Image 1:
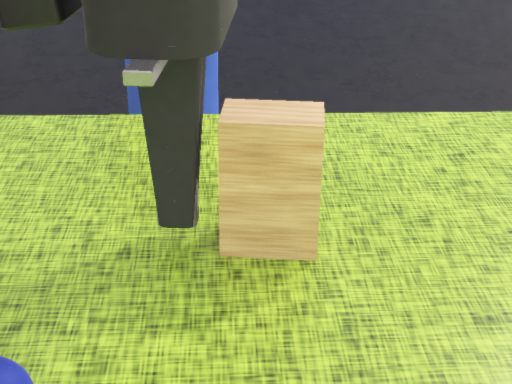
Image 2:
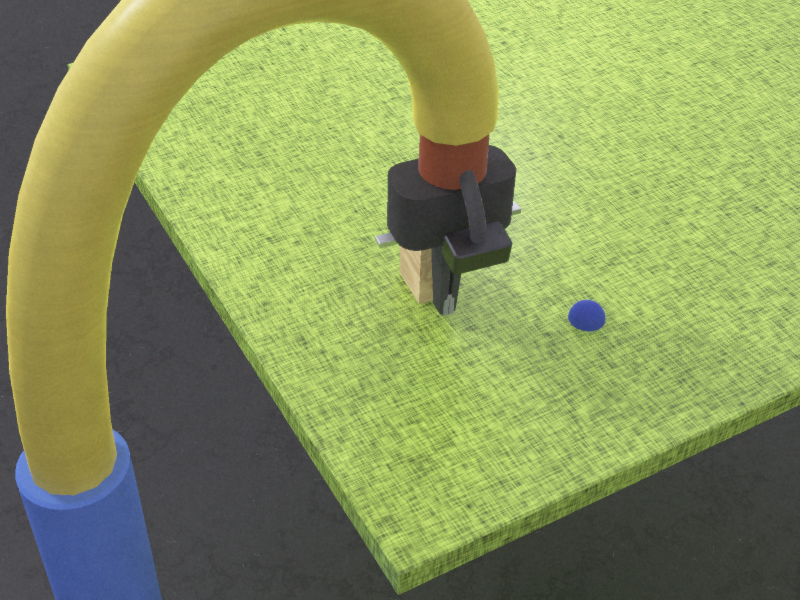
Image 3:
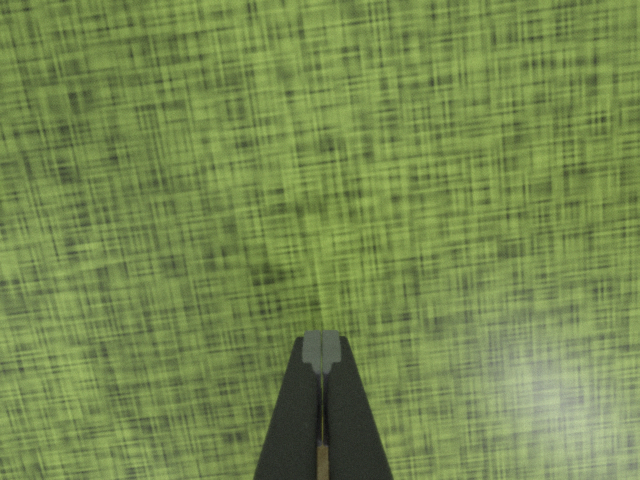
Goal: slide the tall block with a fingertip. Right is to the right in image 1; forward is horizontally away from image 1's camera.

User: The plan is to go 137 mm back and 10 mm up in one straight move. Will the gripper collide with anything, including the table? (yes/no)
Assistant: no
